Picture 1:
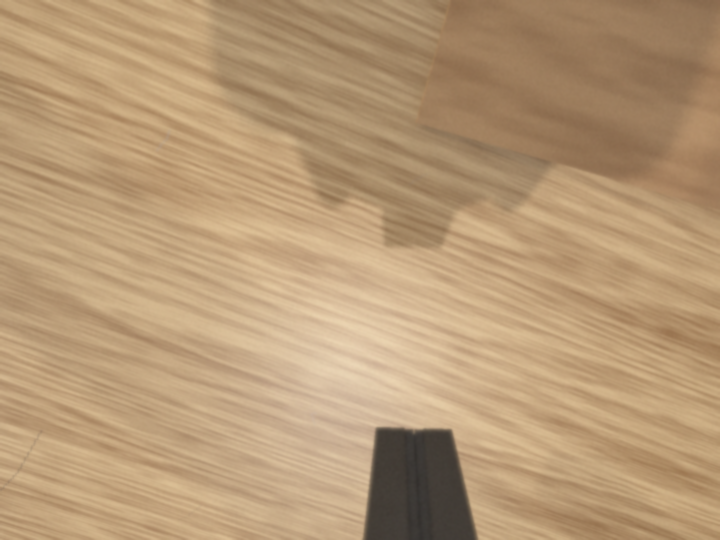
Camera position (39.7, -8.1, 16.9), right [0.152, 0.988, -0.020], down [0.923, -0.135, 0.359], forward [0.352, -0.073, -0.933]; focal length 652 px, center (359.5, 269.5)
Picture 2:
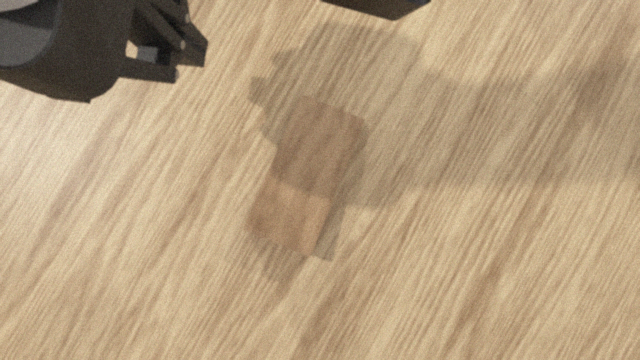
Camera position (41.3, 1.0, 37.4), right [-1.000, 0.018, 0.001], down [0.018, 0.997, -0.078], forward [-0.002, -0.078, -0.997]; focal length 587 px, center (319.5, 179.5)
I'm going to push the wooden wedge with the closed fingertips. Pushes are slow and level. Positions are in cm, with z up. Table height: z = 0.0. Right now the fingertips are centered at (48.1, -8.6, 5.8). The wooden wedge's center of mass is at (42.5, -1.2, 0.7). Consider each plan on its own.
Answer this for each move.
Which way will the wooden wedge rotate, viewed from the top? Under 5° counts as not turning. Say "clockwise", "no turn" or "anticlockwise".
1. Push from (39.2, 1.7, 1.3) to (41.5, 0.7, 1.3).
clockwise
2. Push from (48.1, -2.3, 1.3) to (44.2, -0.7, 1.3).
anticlockwise
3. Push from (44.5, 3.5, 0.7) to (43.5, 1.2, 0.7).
no turn
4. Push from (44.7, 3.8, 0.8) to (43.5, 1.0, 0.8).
no turn
